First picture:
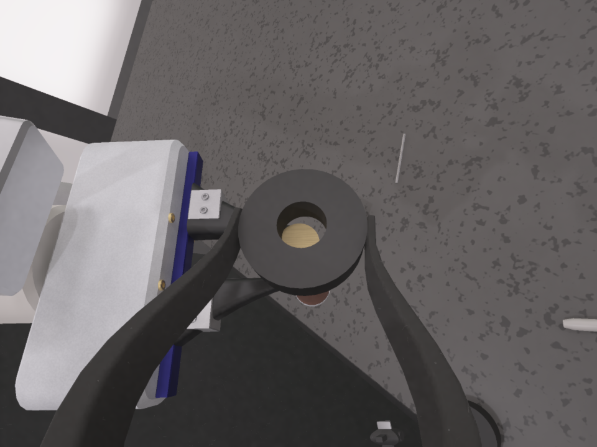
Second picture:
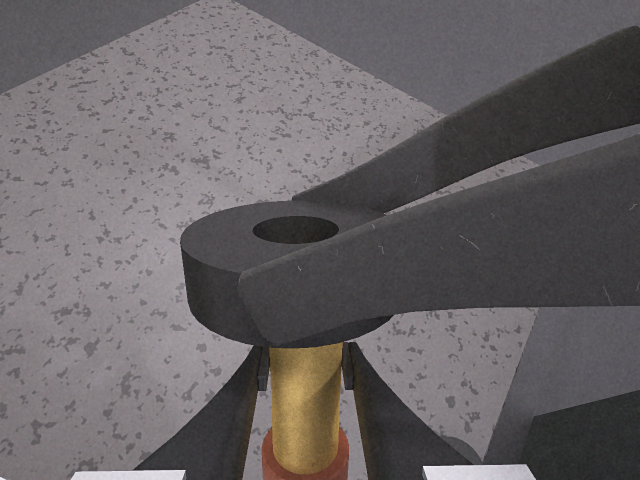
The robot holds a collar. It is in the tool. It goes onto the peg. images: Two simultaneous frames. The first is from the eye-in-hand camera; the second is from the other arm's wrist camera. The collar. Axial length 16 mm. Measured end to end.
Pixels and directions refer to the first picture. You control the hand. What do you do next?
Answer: Shift the collar 3.4 mm left and 1.7 mm towards the camera. Then slide it straight on.
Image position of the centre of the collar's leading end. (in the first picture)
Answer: (304, 237)
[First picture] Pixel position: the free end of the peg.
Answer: (298, 242)
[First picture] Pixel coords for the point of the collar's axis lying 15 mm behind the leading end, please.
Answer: (301, 224)
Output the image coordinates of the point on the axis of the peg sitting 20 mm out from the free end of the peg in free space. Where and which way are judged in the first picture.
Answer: (293, 226)
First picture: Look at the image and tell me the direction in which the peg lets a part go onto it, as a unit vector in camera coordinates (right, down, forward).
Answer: [0.10, 0.39, 0.92]
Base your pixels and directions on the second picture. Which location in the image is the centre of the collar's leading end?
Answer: (297, 285)
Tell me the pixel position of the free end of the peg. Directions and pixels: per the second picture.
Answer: (306, 292)
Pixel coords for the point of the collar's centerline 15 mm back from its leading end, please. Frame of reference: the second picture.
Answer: (296, 231)
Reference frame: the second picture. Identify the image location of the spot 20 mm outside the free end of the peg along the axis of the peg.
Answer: (306, 217)
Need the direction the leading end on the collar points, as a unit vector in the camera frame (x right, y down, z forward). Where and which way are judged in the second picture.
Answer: [0.00, 0.94, 0.34]
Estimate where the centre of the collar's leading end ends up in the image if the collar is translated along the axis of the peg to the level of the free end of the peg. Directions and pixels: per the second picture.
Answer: (297, 287)
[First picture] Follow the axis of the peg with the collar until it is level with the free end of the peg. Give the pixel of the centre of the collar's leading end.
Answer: (304, 237)
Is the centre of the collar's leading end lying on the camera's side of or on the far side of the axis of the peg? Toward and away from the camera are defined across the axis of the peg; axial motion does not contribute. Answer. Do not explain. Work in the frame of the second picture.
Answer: far side
